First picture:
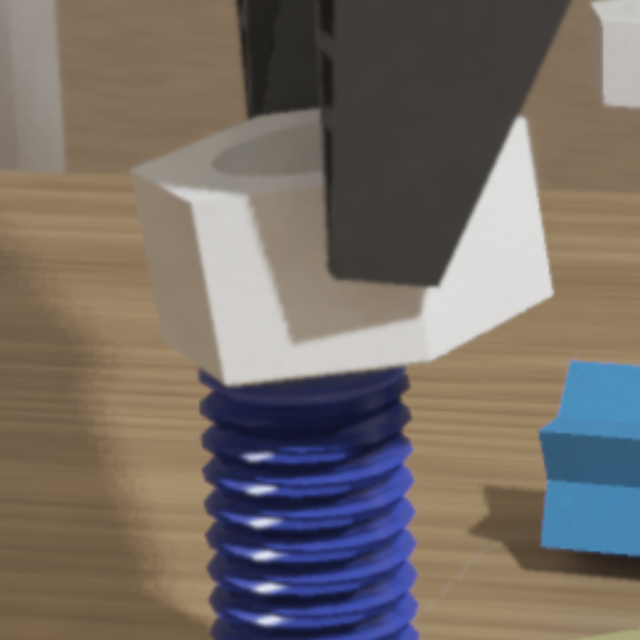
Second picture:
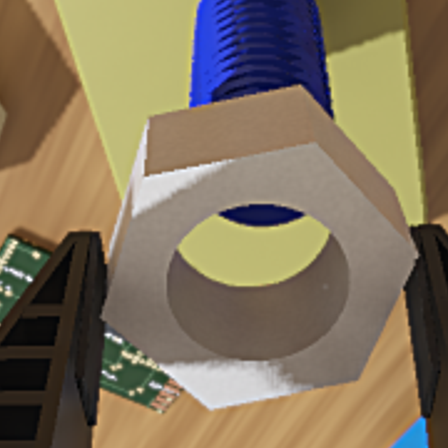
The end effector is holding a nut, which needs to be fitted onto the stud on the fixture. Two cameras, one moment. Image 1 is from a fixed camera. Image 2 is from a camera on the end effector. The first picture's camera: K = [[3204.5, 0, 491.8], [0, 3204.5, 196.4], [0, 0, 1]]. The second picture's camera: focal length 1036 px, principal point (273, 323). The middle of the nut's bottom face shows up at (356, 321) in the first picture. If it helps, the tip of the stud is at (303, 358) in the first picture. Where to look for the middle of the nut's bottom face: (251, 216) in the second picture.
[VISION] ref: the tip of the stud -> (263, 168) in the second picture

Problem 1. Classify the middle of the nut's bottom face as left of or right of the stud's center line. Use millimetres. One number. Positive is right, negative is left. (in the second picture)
-2

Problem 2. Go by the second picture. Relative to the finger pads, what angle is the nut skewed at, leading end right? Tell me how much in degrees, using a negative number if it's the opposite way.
-2

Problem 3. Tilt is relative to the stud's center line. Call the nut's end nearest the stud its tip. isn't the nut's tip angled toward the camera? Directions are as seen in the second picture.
no

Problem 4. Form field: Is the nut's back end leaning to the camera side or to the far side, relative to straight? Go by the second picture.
The back end leans 7° to the camera side.

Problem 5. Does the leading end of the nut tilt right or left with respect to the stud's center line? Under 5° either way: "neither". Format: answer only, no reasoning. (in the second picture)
neither

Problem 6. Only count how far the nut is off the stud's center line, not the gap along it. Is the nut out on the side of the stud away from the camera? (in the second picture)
Yes
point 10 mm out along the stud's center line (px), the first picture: (298, 255)
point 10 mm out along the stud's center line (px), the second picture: (264, 213)
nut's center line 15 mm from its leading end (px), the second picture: (257, 277)
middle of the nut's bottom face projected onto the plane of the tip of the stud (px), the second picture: (250, 200)
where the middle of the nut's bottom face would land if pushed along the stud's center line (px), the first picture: (357, 359)
